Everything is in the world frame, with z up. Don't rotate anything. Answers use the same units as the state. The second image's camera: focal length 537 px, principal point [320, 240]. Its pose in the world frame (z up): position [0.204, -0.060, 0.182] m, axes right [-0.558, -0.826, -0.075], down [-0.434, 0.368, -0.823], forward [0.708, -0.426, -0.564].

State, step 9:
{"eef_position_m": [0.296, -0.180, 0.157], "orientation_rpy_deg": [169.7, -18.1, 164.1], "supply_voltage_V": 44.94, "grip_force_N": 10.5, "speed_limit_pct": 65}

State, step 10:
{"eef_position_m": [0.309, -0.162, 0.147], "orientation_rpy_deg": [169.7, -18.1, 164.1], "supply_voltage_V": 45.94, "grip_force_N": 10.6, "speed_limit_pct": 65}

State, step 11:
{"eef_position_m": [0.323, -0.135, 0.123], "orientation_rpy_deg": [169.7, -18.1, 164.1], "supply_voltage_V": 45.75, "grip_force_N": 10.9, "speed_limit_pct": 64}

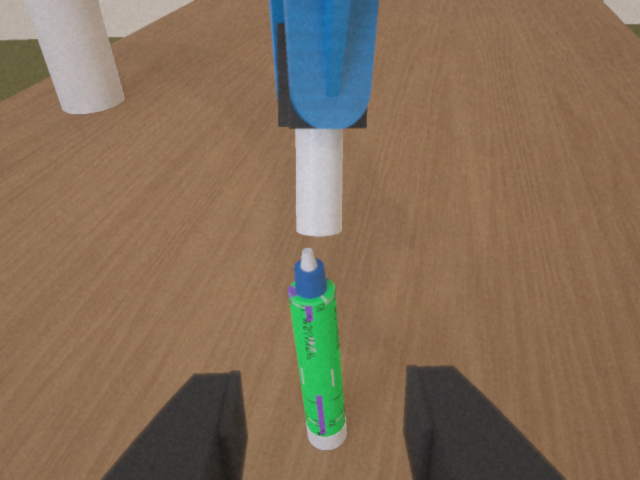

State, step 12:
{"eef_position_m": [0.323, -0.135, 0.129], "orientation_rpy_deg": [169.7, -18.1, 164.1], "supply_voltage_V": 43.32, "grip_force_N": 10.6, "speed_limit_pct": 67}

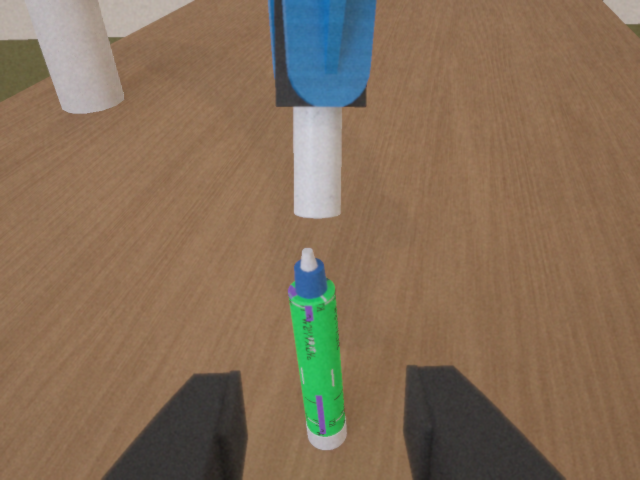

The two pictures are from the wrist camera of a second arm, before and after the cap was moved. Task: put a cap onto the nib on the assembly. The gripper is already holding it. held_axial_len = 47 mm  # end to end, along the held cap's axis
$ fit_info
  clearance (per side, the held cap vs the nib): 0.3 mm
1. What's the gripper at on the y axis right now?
-0.135 m
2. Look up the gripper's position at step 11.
[0.323, -0.135, 0.123]
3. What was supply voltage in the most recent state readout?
43.32 V
